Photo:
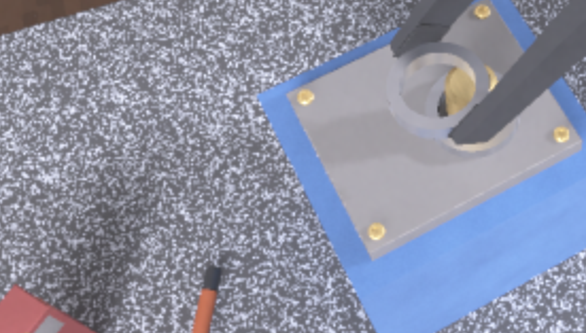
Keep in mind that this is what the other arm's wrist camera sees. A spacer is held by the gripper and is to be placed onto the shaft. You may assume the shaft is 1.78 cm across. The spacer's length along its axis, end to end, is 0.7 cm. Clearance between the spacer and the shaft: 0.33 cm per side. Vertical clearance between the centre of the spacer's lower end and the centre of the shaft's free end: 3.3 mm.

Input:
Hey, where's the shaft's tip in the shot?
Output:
[470, 82]

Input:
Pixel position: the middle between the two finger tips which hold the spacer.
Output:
[435, 96]

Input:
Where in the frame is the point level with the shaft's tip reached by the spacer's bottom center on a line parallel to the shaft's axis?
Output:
[439, 99]

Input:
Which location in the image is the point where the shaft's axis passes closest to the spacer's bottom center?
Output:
[470, 77]

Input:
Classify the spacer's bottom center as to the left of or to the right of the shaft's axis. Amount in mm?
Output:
10.9 mm left

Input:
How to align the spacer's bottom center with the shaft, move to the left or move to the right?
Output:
Right

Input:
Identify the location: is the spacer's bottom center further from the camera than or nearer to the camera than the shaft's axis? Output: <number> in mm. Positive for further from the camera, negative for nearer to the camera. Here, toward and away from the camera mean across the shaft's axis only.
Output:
-5.3
